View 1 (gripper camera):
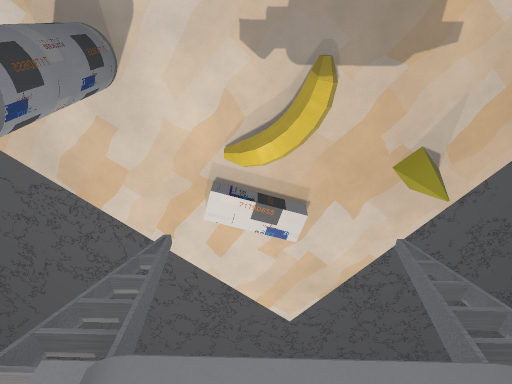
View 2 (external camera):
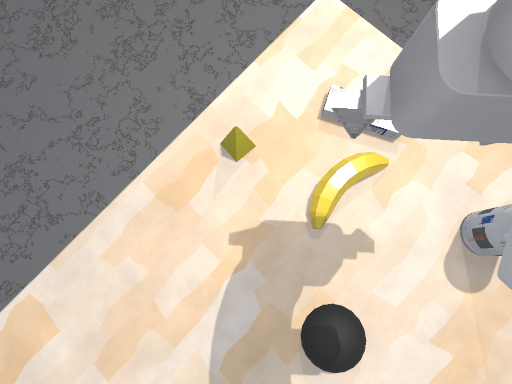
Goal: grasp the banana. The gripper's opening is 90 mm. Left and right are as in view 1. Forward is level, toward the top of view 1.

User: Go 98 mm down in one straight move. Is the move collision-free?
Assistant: Yes.
